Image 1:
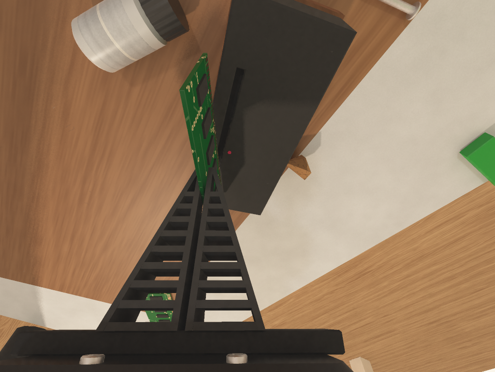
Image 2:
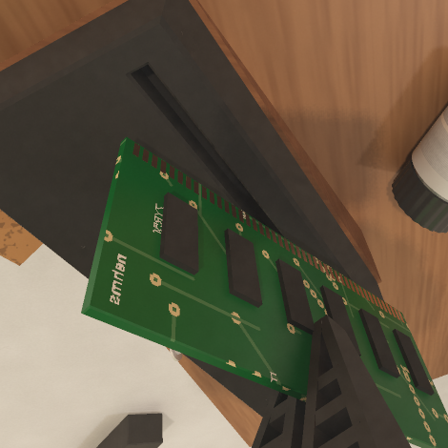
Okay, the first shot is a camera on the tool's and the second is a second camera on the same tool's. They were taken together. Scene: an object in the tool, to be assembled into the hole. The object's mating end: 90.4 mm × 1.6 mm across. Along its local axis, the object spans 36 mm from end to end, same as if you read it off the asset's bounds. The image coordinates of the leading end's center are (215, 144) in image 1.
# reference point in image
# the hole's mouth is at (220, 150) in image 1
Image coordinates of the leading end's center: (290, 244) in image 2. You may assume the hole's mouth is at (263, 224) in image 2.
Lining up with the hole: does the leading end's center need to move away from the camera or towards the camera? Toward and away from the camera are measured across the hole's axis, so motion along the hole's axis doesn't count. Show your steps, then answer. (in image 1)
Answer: Image 1: leading end at (215, 144), hole at (220, 150)
Image 2: leading end at (290, 244), hole at (263, 224)
Let g be the gap along the axis, d the offset away from image 1's camera, and s the offset to the right in image 1
s ≈ -3.2 mm
In image 1 it looks -2.5 mm out along the axis: 0.62 g + 0.78 d + 0.01 s = -2.5
In image 2 it looks 5.4 mm out along the axis: 0.7 g - 0.64 d + 0.31 s = 5.4
Solving: g = 3.6 mm, d = -6.0 mm
So: away

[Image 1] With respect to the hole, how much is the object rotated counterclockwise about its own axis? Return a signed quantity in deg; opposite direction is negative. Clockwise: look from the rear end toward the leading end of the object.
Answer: 16

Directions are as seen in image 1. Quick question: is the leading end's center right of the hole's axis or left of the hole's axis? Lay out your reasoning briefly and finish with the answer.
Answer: Leading end at (215, 144), hole at (220, 150)
Gap along the axis ≈ 3.6 mm
Pushed straight in, it lands at (216, 140)
Its miss has a component of 5.8 px left
Scale that way ≈ 1.81 px/mm
Offset = 5.8 / 1.81 = 3.2 mm
So: left

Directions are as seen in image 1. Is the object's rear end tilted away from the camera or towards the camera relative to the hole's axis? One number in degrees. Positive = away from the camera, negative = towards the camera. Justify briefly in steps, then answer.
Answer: If it were straight, the object would be seen about 37° from end-on
It's seen about 37° from end-on
Its rear end leans 37 - 37 = 0°
So: 0

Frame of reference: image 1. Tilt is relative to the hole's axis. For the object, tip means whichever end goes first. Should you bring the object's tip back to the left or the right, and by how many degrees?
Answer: The left, 2°

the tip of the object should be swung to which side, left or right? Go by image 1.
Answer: left
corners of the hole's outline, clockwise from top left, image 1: (236, 68), (244, 71), (210, 200), (205, 199)
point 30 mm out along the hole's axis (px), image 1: (213, 188)
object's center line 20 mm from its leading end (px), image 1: (209, 168)
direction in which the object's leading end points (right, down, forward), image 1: [0.05, -0.69, 0.72]
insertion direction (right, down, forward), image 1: [0.01, -0.71, 0.71]
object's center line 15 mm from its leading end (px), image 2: (304, 299)
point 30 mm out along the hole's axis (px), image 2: (280, 347)
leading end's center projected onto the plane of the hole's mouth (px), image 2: (288, 233)

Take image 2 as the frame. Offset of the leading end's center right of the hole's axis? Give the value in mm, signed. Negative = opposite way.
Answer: 5.3

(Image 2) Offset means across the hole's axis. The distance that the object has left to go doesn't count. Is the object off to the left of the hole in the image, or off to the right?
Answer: It's off to the right.
